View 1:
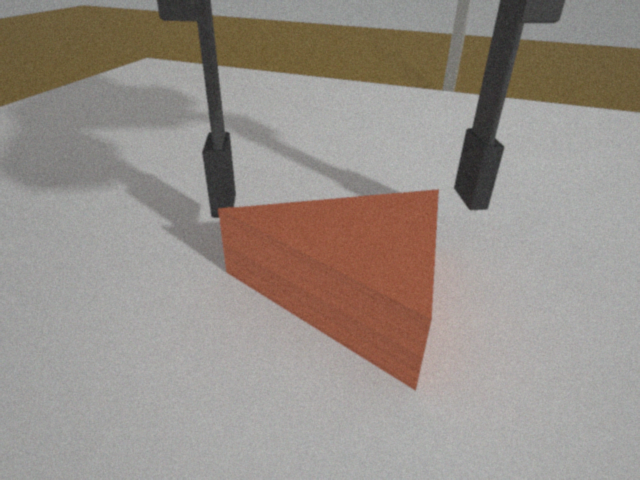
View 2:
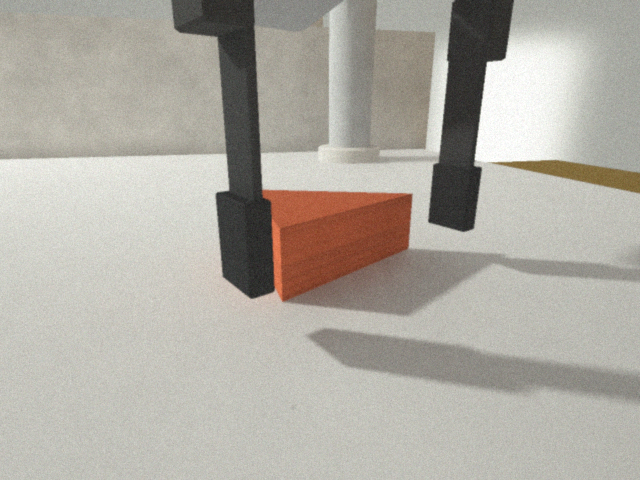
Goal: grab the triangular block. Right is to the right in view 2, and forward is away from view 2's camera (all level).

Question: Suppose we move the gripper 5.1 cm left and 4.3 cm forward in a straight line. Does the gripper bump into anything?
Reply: Yes.
